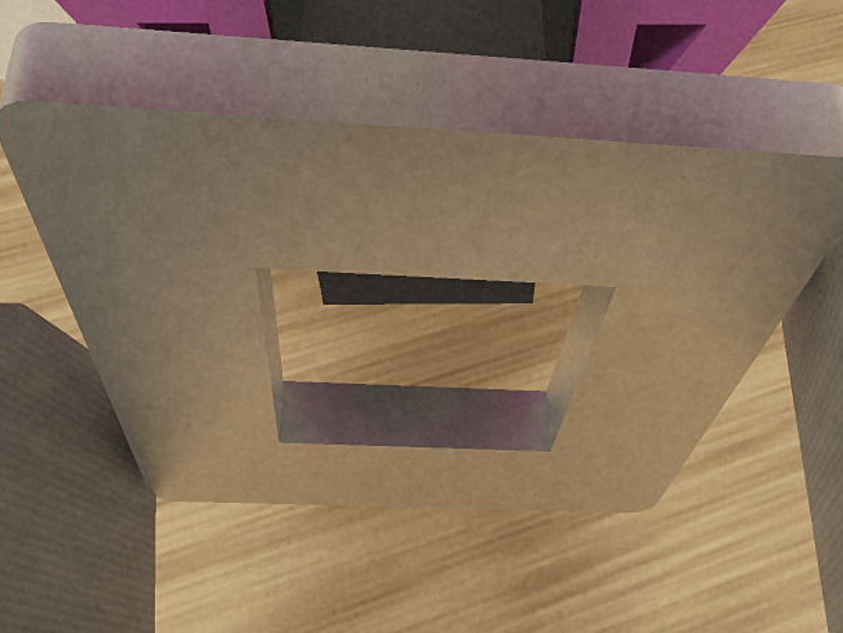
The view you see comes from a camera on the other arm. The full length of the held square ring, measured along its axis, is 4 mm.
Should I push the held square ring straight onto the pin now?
Not yet. Turn the held square ring 5 degrees anticlockwise, as seen from its rear end. Then guide it straight on.
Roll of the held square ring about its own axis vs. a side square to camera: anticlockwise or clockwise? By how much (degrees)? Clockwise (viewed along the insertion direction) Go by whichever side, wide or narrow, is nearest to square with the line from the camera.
clockwise, 4 degrees
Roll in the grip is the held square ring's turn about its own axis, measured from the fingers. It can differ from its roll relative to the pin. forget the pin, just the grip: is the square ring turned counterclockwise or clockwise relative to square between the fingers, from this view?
clockwise
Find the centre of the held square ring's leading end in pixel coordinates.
x=426, y=307
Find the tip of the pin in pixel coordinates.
x=426, y=234
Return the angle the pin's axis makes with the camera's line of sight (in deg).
50 degrees
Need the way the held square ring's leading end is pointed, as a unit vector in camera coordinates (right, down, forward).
[-0.02, -0.90, 0.43]
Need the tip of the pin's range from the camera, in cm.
5.6 cm
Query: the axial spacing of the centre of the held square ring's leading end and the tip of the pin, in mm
4.6 mm
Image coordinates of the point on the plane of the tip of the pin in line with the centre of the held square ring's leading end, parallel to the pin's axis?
x=426, y=239
